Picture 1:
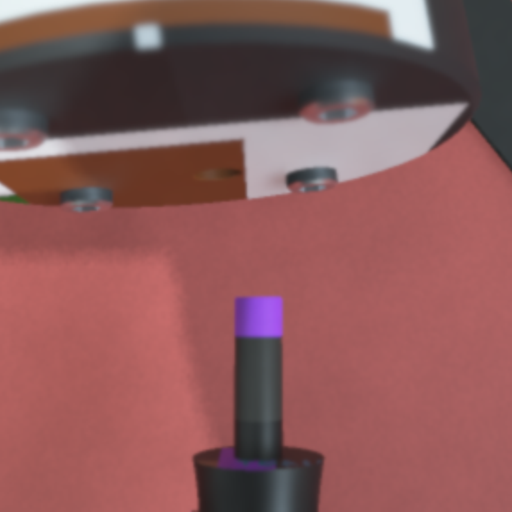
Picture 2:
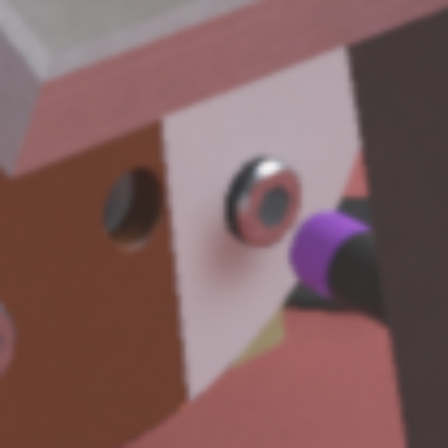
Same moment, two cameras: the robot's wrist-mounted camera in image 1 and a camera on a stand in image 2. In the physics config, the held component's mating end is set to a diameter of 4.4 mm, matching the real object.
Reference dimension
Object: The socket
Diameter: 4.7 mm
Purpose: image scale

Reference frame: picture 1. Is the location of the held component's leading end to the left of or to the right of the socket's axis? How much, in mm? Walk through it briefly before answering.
Tip at (258, 297), socket at (218, 174)
Gap along the axis ≈ 12.0 mm
Pushed straight in, it lands at (247, 172)
Its miss has a component of 29.3 px to the right
Scale that way ≈ 10.08 px/mm
Offset = 29.3 / 10.08 = 2.9 mm
Final answer: right, 2.9 mm

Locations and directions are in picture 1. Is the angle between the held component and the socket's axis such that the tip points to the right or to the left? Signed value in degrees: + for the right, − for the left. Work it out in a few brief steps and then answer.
Tip at (258, 297)
10 mm back along its center line: (258, 413)
If it were straight, that would be at (268, 413)
The difference has a component of 9.9 px to the left
At about 11.18 px/mm, that's 9.9 / 11.18 = 0.9 mm
Its rear end leans asin(0.9 / 10) = 5° that way, so its tip points to the right
Final answer: 5
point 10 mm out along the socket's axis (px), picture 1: (225, 277)
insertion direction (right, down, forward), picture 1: [-0.09, -0.93, 0.35]
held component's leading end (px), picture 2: (316, 246)
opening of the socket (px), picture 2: (135, 208)
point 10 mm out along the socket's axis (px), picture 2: (255, 255)
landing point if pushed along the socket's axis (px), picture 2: (171, 189)
